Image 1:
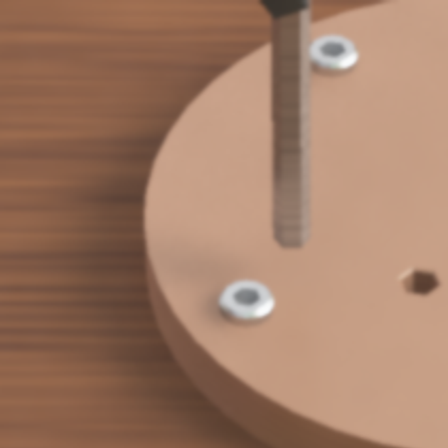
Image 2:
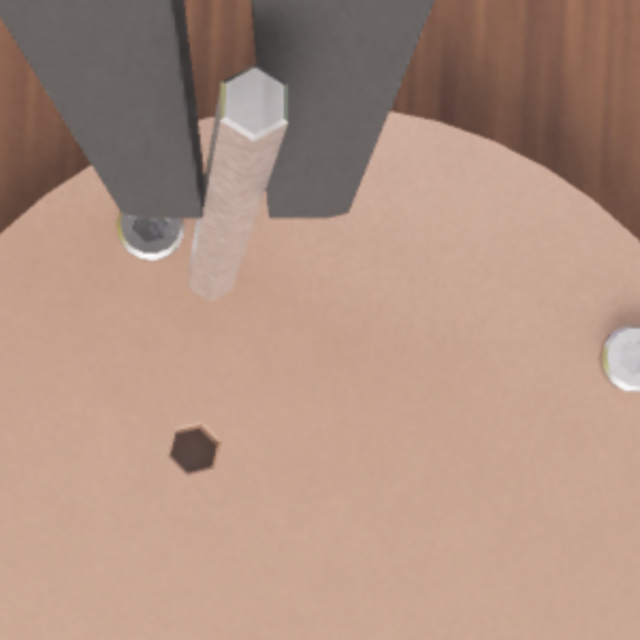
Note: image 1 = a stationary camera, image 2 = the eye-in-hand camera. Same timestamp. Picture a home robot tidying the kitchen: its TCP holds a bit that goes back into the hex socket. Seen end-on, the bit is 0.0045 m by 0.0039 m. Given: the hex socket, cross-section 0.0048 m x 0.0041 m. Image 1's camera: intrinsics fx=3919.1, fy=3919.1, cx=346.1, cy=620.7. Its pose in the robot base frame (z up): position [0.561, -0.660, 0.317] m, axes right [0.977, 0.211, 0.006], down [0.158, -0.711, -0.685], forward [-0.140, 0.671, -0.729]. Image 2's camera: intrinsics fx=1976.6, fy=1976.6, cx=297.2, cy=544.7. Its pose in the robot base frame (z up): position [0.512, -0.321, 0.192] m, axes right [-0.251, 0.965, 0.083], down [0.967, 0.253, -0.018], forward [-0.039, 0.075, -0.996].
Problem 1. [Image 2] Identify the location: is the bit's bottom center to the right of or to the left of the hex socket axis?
right

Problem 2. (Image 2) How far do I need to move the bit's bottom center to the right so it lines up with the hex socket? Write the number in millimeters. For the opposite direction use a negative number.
-1.2

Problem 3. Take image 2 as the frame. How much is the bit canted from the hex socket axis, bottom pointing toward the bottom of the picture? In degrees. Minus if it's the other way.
0

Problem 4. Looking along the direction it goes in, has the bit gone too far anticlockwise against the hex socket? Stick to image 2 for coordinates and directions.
Yes

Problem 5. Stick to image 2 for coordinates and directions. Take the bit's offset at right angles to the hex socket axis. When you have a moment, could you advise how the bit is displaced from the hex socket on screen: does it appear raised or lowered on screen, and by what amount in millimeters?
Raised, 15.1 mm

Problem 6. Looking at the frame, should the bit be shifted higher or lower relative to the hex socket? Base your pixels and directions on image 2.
Lower
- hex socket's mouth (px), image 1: [419, 281]
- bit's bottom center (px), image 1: [291, 239]
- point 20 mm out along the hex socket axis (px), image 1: [423, 150]
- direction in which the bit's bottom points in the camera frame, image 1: [-0.01, 0.68, 0.73]
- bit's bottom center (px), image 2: [210, 277]
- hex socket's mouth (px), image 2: [194, 448]
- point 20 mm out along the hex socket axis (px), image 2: [201, 432]
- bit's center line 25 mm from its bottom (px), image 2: [222, 228]
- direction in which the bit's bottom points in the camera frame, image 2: [-0.08, 0.02, 1.00]
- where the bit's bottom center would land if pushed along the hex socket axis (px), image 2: [207, 287]
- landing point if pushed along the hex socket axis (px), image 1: [291, 277]

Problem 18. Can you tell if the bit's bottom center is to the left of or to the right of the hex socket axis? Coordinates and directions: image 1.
left

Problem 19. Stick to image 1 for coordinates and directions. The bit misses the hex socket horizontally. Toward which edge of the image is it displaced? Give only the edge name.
left
